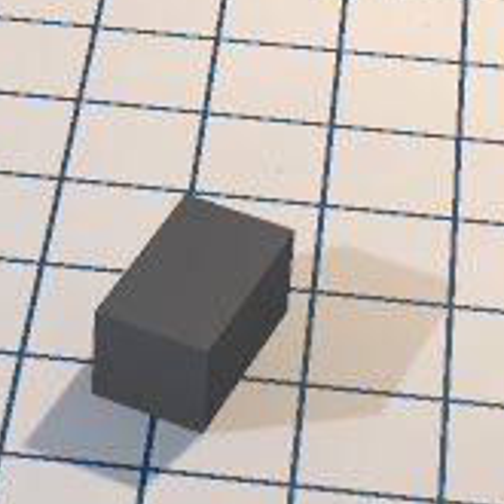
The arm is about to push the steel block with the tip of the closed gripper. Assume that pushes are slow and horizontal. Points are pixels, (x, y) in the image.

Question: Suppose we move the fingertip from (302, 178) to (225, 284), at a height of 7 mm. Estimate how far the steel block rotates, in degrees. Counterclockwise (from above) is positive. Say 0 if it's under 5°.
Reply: 0
